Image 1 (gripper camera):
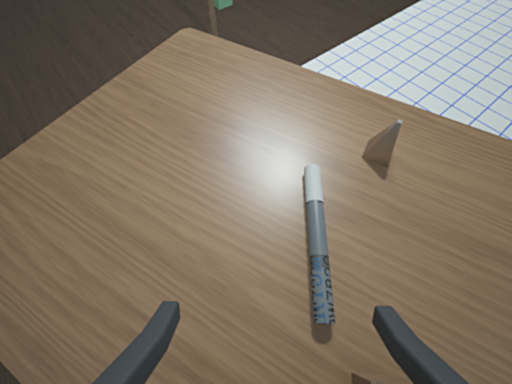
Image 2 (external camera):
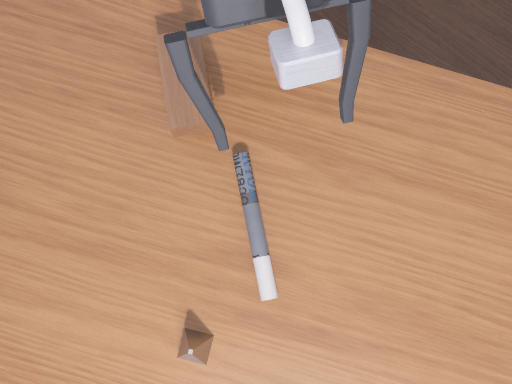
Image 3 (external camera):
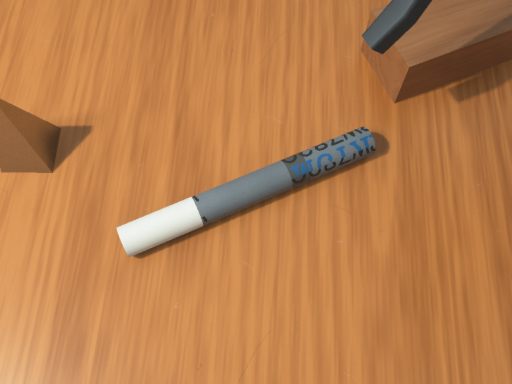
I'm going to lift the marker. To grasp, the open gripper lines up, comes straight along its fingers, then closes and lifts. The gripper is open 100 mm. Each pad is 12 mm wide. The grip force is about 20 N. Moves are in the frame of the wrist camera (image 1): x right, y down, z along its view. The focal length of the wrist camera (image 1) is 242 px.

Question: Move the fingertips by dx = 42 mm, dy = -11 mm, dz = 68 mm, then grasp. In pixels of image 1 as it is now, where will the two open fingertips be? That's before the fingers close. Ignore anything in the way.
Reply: (259, 255) and (384, 258)

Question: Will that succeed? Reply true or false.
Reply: false
